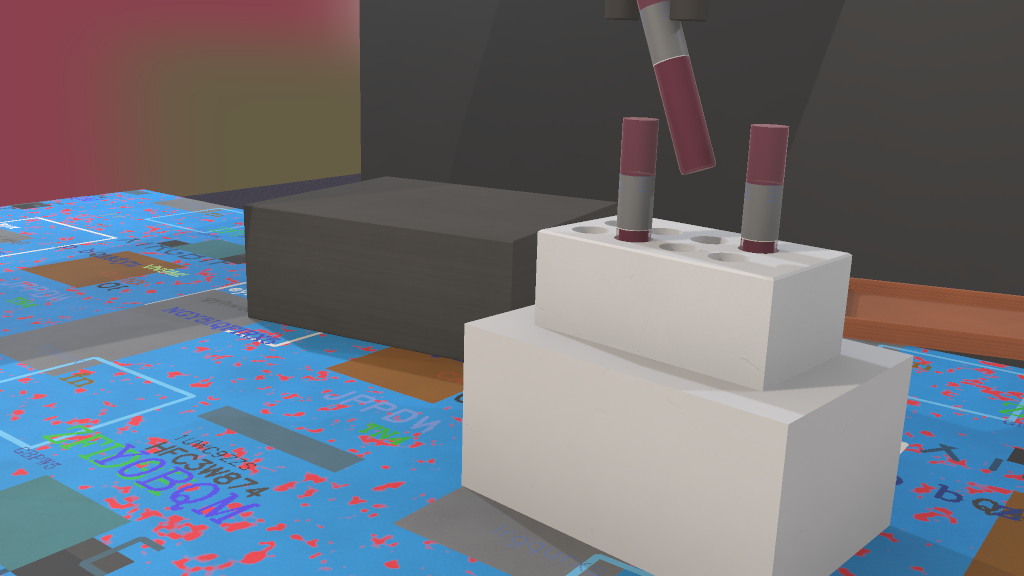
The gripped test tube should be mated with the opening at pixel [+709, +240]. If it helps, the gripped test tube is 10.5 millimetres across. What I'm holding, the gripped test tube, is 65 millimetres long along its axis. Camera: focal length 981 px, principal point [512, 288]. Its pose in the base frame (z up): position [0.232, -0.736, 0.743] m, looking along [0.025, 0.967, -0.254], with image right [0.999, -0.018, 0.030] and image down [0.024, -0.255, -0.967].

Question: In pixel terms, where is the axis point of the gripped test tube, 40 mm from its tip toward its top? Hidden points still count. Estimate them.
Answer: [665, 36]
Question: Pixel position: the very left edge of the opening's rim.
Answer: [690, 238]
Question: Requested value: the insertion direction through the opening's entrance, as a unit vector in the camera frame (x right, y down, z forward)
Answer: [-0.03, 0.97, 0.25]
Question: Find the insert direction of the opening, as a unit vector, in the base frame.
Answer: [0.00, 0.00, -1.00]
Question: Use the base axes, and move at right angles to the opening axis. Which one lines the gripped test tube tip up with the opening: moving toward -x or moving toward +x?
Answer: +x
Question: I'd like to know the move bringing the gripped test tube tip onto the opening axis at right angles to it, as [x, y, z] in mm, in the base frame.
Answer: [6.6, 7.6, 0.0]
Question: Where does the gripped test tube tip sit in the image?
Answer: [698, 170]
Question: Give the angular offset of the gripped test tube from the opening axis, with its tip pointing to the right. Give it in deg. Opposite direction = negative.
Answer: 18
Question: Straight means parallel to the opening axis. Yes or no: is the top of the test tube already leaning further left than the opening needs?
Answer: yes
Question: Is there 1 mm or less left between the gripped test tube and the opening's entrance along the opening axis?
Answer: no
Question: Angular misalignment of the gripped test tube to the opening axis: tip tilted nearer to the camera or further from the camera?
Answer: nearer
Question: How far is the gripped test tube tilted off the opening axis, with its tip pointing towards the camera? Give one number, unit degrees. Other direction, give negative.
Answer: 10
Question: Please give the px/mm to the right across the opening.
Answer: 3.3
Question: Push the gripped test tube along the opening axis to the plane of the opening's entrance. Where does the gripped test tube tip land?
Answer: [693, 244]
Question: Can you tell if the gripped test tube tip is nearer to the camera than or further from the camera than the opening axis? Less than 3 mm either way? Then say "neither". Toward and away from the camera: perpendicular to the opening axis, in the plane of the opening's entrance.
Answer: nearer
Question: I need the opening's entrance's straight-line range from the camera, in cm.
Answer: 30.5 cm
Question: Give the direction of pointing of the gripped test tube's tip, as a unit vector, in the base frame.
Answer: [0.27, -0.23, -0.93]
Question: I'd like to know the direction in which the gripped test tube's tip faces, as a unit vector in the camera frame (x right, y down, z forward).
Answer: [0.25, 0.97, 0.03]
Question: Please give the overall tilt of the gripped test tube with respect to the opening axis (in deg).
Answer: 21°
